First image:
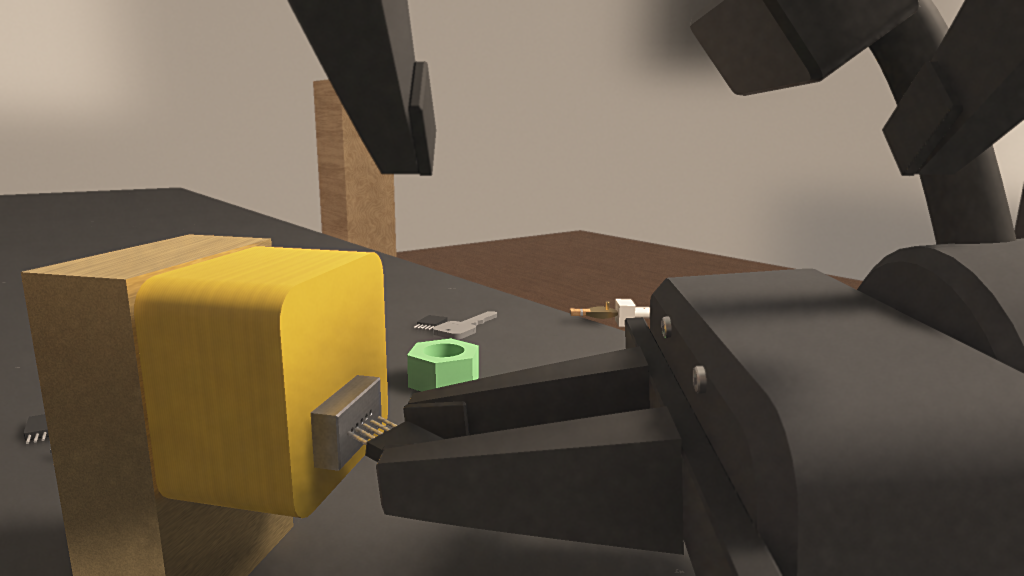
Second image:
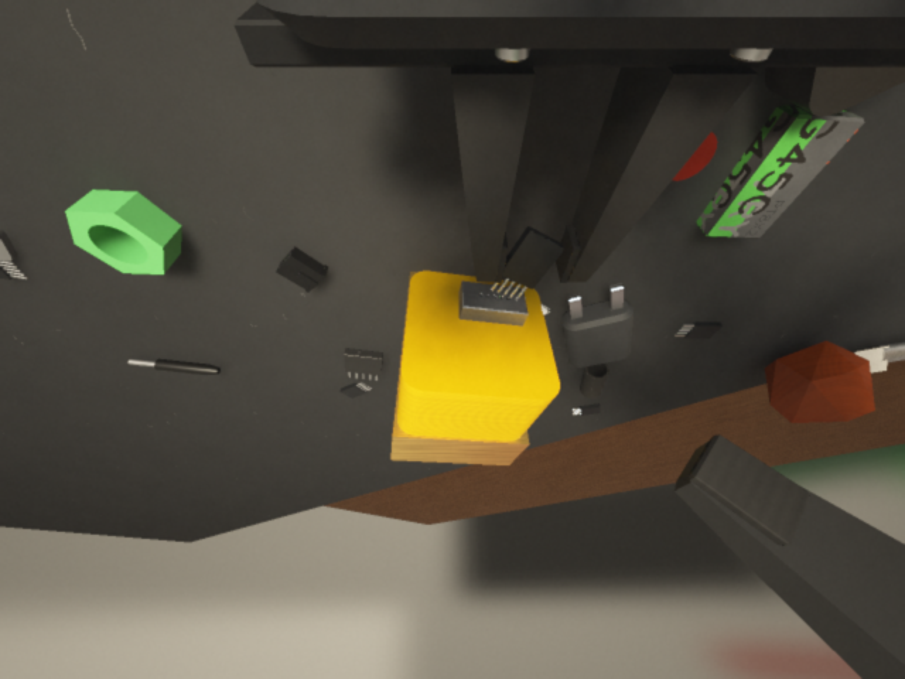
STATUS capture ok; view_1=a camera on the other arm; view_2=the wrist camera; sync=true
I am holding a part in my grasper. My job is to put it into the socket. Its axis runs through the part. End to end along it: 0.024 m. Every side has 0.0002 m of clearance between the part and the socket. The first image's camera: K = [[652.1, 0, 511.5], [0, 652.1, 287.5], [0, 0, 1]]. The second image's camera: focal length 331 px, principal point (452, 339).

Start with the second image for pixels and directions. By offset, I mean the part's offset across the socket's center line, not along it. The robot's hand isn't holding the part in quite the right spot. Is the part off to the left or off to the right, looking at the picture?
It's off to the right.
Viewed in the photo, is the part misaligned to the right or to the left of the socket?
Right
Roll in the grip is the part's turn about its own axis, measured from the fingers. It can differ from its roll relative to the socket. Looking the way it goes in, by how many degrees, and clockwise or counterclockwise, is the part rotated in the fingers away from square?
It's rotated 4° counterclockwise away from square.
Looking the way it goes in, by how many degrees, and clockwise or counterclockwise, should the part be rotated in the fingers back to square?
It should be rotated 4° clockwise back to square.
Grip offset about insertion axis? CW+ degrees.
-4°
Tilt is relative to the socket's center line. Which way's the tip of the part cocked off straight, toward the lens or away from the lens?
Toward
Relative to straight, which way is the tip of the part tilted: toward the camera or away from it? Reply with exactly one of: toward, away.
toward
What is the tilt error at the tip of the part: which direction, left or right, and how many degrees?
Left, 14°
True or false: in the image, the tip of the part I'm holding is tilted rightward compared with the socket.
False
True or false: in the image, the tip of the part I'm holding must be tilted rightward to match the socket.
True
